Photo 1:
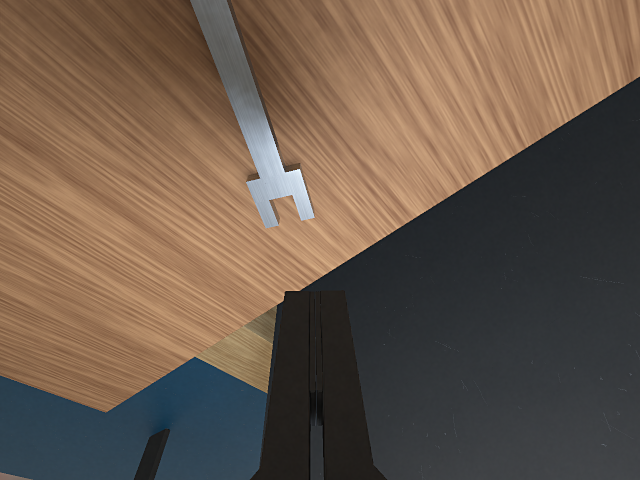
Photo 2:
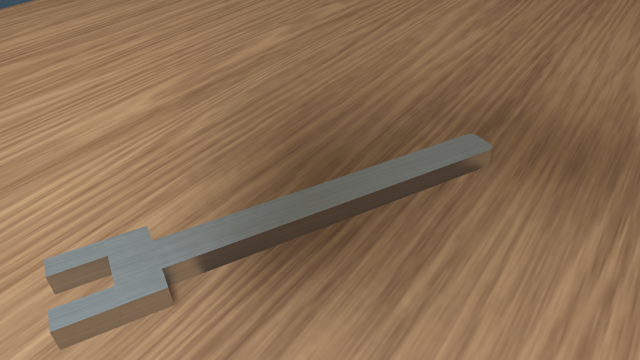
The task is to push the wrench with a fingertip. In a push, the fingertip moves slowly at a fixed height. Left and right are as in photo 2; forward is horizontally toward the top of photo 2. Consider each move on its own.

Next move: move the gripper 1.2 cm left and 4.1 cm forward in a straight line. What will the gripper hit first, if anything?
Nothing

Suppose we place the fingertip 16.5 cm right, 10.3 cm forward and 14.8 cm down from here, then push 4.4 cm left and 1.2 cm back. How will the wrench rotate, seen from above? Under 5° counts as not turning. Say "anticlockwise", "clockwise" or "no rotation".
no rotation

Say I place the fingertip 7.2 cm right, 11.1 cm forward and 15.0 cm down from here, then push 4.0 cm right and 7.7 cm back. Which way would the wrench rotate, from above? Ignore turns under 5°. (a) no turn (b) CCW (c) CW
c

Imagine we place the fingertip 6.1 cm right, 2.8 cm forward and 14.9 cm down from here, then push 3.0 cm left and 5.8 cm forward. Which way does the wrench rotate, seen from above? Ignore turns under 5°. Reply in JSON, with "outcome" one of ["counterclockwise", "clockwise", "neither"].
{"outcome": "counterclockwise"}

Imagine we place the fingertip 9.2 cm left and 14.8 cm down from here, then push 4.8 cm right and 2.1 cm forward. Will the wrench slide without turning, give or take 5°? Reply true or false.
true
